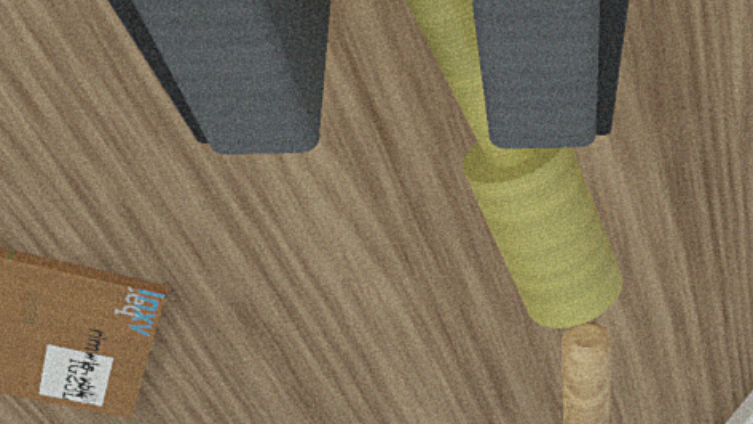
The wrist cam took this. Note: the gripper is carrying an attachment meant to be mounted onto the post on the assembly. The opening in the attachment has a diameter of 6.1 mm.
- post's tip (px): (586, 335)
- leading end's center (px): (575, 294)
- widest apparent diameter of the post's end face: 30 px
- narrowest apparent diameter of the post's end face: 24 px
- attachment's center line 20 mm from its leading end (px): (514, 150)
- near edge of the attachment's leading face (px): (572, 328)
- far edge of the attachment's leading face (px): (578, 263)
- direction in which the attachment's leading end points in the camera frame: [0.29, 0.76, 0.58]
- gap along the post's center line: 6 mm
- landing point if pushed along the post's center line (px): (575, 328)

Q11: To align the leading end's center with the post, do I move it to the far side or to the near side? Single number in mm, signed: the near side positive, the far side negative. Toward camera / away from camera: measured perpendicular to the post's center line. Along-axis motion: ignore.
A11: +1

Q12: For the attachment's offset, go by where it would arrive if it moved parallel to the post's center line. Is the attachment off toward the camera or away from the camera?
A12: away from the camera

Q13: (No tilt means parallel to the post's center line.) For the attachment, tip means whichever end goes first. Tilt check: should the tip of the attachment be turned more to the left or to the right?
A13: left

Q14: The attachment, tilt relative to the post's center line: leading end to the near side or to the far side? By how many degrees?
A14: 11° to the near side

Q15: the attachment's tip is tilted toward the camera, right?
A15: yes
